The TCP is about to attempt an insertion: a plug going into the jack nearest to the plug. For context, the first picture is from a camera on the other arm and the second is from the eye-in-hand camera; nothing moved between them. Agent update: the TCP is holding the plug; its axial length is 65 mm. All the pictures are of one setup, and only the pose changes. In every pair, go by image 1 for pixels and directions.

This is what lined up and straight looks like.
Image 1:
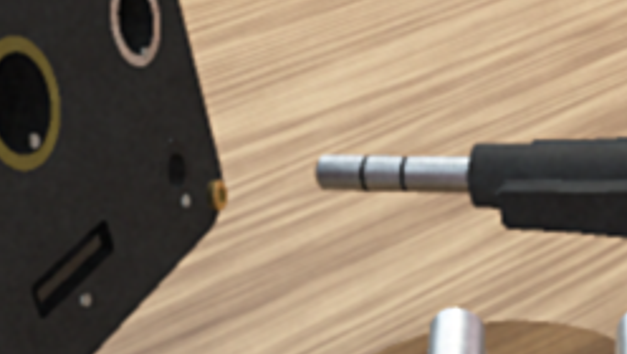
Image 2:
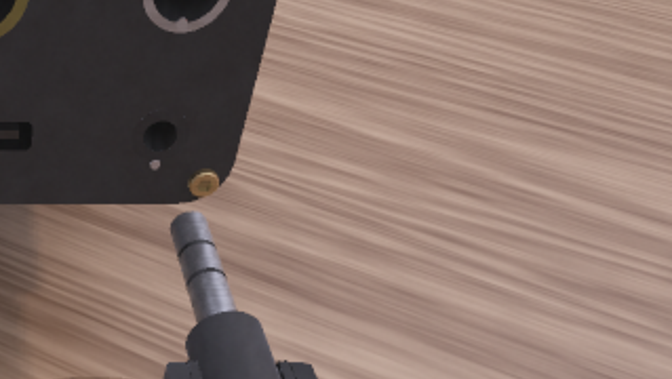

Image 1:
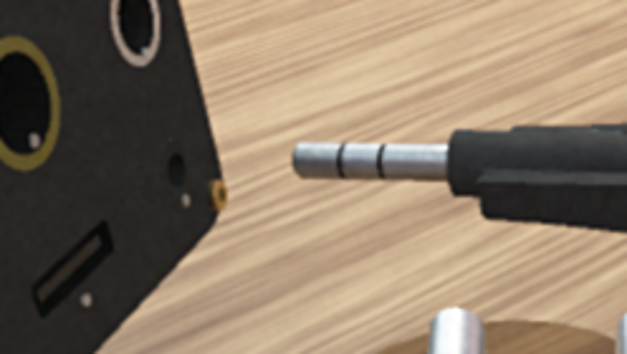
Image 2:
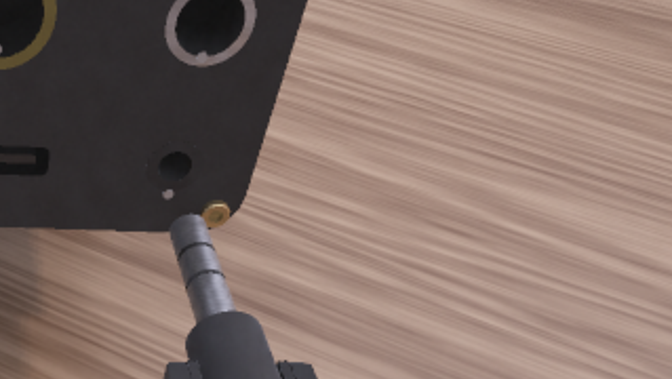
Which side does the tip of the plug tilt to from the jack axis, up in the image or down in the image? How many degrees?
0 degrees
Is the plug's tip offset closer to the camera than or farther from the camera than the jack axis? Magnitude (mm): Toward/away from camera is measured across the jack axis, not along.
5.0 mm closer
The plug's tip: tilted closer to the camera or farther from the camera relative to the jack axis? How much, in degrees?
0 degrees
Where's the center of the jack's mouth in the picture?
[176, 170]
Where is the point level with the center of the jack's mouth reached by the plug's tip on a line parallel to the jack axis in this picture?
[162, 158]
